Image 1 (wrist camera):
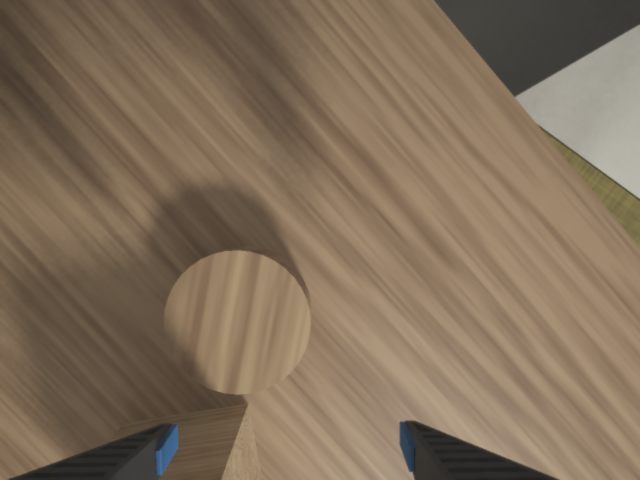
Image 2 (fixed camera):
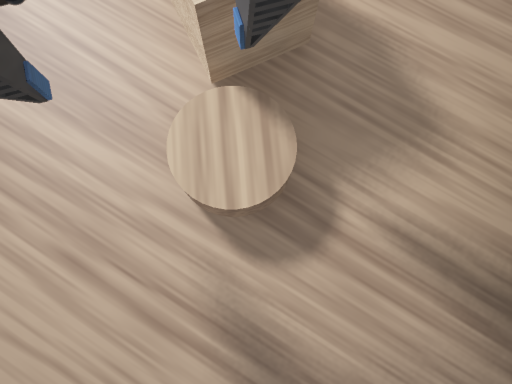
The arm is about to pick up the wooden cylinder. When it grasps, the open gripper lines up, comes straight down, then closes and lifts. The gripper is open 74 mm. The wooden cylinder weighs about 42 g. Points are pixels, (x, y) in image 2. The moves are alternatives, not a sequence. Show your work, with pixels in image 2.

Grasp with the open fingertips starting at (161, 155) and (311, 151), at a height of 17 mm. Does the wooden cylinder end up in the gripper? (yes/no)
Way in: clear.
The fingers overlap it by 6 mm from their tips.
Width at the pads: 62 mm
Once gripped, the pads press on it head-on.
Weight: about 42 g
Center of mass: (233, 152), 2 mm horizontally from the middle of where it's gripped
The pads can hold that.
Answer: yes

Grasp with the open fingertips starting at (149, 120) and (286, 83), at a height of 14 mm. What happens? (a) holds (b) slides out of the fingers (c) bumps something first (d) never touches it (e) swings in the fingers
Way in: clear.
The fingers overlap it by 8 mm from their tips.
They meet a corner or a slope.
That's too steep for friction to hold.
Answer: b
